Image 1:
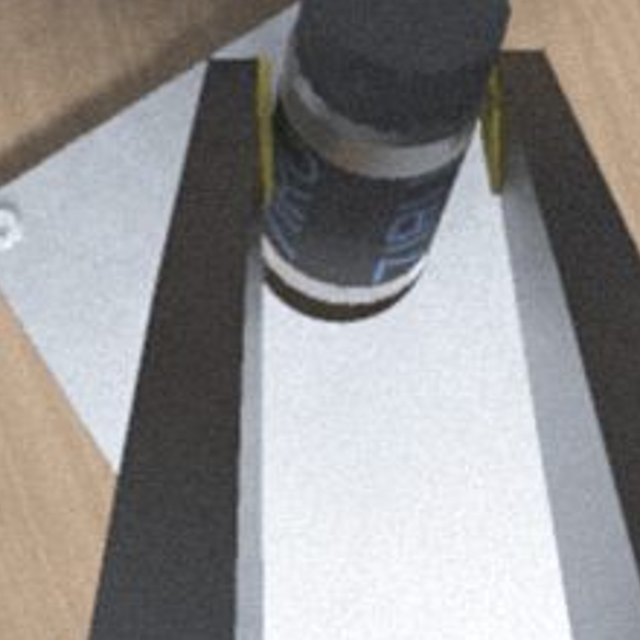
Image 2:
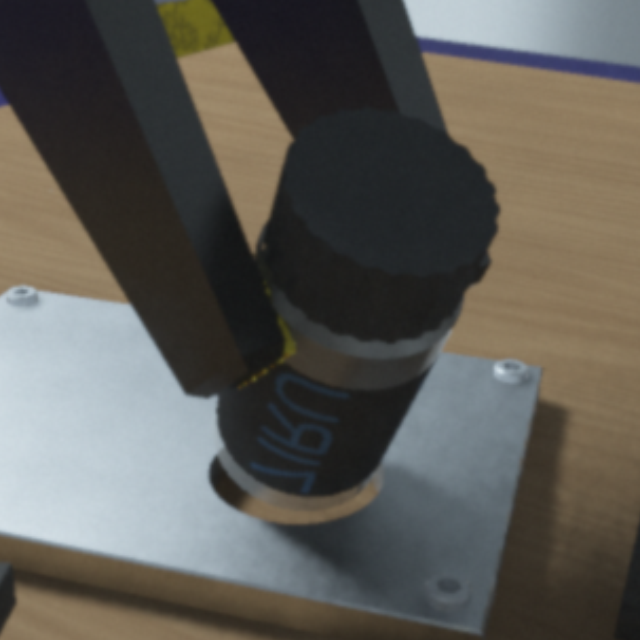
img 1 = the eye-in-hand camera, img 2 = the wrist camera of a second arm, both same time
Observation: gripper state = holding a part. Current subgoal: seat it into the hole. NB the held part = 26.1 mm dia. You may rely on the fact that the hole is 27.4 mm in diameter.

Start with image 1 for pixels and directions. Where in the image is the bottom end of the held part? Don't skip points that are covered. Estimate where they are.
(340, 231)
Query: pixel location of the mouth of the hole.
(339, 232)
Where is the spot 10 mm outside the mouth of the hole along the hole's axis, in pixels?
(340, 228)
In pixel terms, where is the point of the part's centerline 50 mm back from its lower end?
(402, 16)
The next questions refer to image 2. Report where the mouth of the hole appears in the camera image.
(296, 471)
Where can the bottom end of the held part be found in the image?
(295, 440)
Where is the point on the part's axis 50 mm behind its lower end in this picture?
(381, 218)
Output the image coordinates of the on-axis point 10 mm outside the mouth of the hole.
(297, 415)
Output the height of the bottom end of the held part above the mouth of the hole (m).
0.0055 m
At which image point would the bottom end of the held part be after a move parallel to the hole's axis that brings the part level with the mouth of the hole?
(295, 470)
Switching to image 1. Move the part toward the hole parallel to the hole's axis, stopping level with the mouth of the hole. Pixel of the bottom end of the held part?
(340, 234)
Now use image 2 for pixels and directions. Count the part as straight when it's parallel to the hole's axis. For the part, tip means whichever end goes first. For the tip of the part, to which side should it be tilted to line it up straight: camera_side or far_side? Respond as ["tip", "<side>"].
["tip", "camera_side"]
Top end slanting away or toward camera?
toward
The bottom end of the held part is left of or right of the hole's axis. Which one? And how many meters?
left, 0.0002 m
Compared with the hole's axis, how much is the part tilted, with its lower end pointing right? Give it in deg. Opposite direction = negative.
-10.9
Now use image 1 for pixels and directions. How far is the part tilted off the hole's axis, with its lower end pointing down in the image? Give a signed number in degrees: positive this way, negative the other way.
27.8
